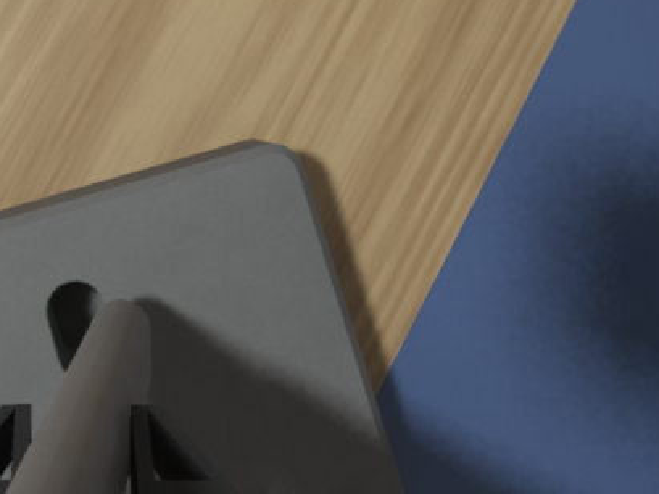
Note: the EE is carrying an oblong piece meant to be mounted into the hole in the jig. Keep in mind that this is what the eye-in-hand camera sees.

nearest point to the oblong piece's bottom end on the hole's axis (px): (82, 346)
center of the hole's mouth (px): (81, 331)
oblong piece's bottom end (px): (121, 351)
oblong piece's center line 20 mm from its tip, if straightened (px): (131, 393)
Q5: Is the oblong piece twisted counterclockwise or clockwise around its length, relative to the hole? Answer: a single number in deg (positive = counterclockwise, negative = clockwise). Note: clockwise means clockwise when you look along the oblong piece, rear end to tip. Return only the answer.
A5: -16
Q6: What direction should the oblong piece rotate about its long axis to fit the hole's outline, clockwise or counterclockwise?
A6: counterclockwise
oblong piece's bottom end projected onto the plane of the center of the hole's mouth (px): (118, 336)
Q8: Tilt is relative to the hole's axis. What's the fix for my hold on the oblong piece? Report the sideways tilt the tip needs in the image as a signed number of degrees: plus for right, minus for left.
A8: -11°
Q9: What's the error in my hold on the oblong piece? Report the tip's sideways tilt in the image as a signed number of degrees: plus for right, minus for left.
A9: 11°
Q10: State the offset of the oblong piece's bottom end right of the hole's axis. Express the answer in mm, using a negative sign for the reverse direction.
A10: 6.2
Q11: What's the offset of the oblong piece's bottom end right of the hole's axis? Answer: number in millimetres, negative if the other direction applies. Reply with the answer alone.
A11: 6.2
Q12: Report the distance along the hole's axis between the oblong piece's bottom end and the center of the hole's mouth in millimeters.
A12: Can't tell exactly from nearly end-on: probably 0 to 15 mm. A side view would help.
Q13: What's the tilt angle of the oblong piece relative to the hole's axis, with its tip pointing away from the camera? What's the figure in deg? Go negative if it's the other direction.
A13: -1
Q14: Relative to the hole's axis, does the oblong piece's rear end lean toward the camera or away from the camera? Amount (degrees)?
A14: 1 degree away
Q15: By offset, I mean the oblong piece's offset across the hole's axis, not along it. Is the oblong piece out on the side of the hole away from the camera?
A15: Yes
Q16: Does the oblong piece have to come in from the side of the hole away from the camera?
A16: Yes
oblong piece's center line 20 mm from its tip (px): (104, 400)
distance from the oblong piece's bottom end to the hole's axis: 6.4 mm
